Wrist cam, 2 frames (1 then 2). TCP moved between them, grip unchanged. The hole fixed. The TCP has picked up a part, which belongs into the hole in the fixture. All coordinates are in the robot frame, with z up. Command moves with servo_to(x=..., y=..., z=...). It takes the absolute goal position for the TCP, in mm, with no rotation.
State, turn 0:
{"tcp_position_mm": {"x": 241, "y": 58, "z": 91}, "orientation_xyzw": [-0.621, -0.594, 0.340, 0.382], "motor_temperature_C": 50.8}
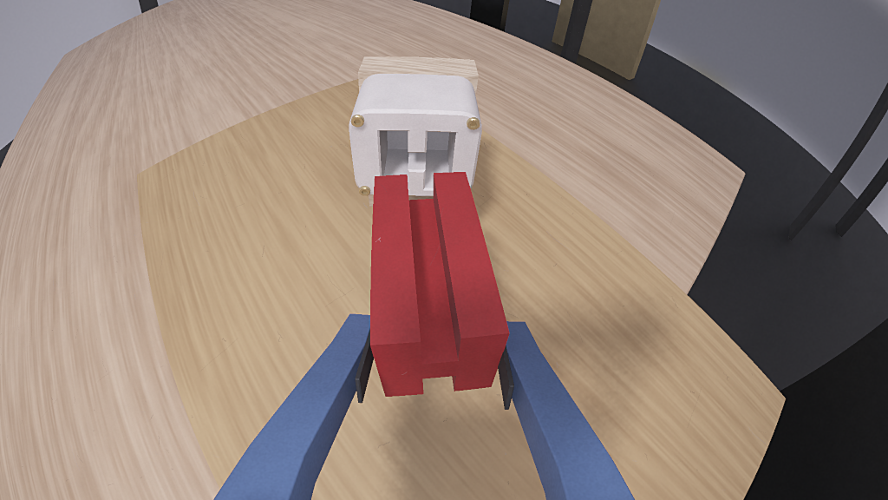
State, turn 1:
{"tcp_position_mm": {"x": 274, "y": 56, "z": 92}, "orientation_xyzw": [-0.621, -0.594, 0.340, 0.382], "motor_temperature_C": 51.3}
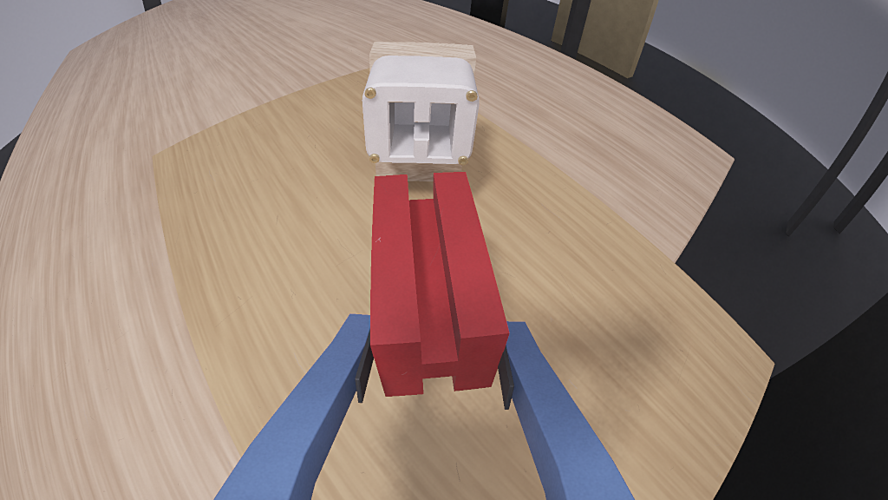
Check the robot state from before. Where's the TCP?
{"x": 274, "y": 56, "z": 92}

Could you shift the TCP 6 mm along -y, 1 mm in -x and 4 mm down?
servo_to(x=273, y=50, z=88)

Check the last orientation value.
[-0.621, -0.594, 0.340, 0.382]

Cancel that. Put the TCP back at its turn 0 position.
servo_to(x=241, y=58, z=91)
